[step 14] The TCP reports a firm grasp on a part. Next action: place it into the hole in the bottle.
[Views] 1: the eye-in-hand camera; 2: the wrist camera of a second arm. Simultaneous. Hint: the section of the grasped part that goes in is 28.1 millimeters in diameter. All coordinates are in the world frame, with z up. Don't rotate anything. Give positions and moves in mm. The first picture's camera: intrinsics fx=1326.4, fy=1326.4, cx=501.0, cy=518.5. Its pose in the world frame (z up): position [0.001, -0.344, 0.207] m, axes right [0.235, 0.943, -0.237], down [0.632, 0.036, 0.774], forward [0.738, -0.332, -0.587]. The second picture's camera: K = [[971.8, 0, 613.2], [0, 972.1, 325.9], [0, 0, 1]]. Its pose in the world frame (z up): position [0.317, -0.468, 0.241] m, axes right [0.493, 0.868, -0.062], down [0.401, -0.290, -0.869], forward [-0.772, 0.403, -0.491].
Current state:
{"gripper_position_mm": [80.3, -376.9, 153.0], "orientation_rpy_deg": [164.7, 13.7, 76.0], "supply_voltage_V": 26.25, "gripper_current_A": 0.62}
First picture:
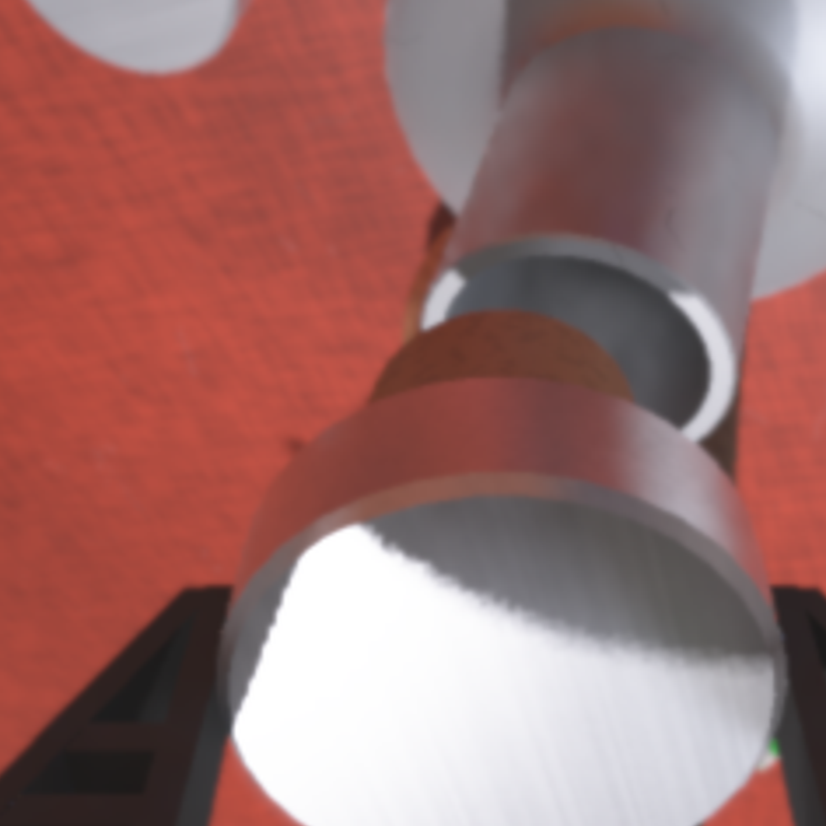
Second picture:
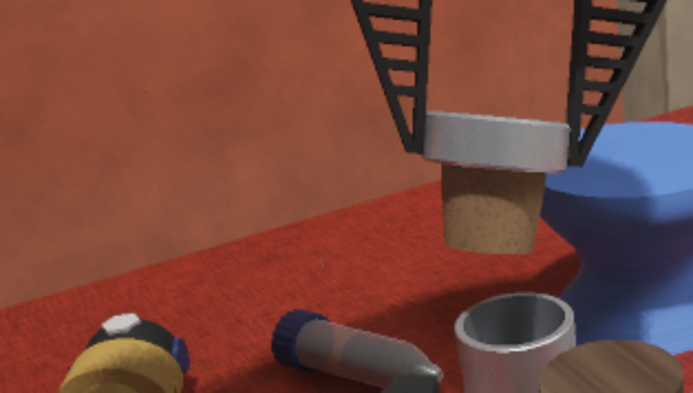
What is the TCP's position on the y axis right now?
-376.9
